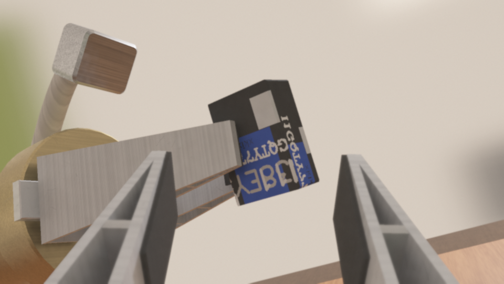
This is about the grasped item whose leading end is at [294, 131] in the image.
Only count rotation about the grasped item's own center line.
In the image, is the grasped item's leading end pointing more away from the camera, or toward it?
toward

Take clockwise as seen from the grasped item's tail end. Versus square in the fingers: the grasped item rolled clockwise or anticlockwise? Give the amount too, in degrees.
12 degrees clockwise

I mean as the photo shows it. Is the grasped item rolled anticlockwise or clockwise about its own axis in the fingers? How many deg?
12 degrees anticlockwise

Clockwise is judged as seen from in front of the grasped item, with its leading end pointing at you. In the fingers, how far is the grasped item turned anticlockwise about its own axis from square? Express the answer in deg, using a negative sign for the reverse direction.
12

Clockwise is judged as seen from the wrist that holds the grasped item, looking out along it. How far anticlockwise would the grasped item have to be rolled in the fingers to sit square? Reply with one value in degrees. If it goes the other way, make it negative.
12
